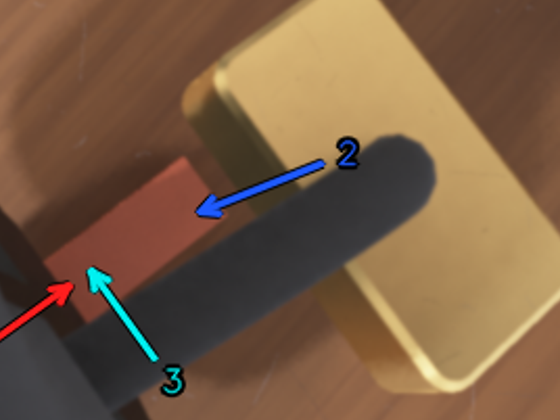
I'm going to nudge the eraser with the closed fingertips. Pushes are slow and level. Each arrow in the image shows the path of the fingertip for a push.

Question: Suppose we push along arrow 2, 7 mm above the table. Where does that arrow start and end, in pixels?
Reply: From [321, 163] to [200, 211]

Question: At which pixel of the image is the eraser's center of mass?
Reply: [133, 240]

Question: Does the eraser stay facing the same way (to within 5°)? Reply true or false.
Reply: true
